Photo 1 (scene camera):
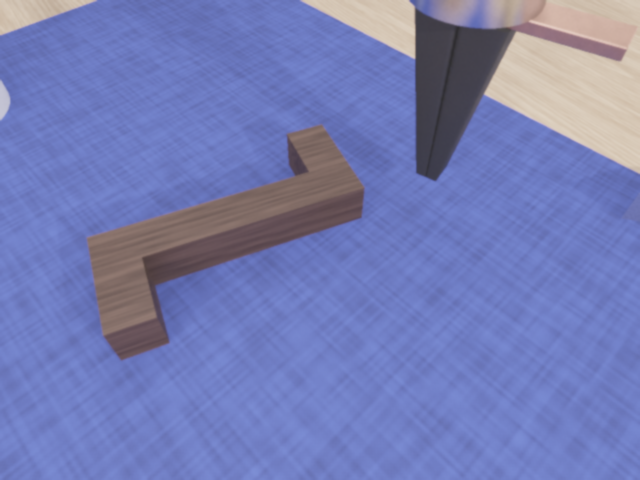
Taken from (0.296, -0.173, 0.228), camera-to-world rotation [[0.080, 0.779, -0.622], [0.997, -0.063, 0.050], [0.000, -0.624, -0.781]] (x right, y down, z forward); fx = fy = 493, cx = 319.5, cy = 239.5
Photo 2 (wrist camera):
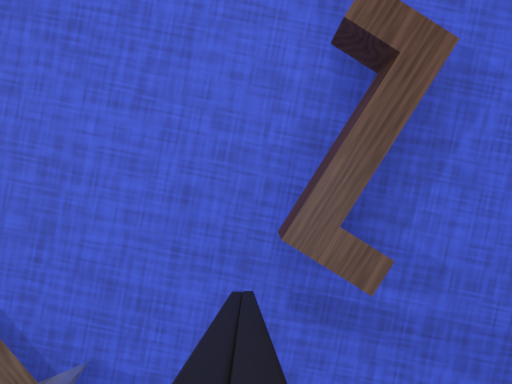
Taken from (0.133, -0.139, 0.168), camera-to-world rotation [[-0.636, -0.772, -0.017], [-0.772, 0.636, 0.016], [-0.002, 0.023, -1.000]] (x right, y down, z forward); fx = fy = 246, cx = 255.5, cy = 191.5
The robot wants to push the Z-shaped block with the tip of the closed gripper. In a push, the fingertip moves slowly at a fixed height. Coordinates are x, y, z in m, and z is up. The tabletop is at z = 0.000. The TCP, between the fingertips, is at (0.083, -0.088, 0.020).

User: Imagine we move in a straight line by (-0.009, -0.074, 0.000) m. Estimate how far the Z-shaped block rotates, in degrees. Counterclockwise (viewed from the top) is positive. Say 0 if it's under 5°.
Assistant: 11
